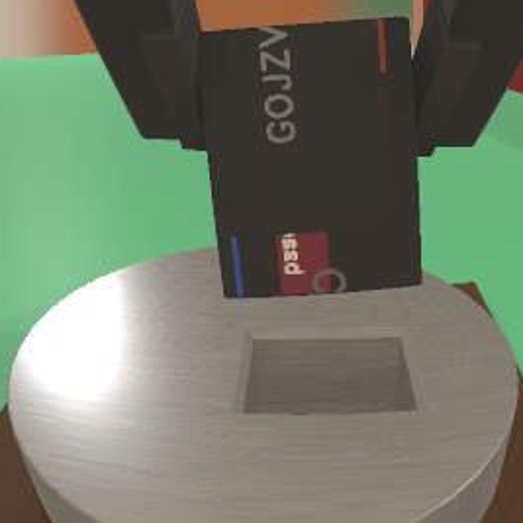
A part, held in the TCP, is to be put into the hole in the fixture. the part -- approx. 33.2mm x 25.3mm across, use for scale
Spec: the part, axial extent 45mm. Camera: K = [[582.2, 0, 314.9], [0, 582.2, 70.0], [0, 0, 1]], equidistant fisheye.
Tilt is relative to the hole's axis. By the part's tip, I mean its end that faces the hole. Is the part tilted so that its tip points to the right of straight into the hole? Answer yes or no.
yes
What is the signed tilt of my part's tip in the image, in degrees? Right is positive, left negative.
4°
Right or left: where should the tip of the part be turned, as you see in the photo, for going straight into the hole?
left
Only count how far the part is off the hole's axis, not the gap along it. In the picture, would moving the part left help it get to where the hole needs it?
No
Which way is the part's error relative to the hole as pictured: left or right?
Left
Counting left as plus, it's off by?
1 mm
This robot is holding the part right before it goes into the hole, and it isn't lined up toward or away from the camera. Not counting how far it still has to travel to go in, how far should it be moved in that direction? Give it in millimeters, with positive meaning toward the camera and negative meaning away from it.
-11 mm
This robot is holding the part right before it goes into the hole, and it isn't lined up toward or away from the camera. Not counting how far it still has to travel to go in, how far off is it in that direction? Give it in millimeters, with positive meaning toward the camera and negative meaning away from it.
+11 mm
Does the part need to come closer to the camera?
No.
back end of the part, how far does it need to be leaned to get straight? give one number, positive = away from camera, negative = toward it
-6°
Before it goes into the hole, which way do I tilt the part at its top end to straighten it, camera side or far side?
Camera side
